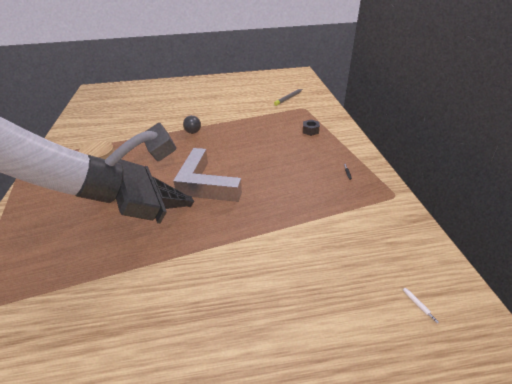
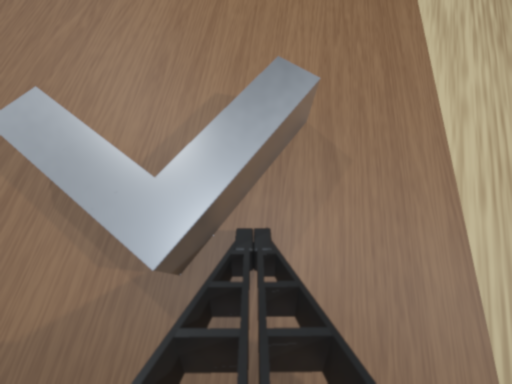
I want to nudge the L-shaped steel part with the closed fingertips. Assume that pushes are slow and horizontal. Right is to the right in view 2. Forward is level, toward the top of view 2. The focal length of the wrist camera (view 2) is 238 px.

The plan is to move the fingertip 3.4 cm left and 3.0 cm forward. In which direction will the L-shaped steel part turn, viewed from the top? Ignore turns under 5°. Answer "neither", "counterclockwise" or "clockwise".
neither

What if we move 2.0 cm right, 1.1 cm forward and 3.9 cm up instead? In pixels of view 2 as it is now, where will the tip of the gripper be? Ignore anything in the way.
(307, 187)

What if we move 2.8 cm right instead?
(308, 238)
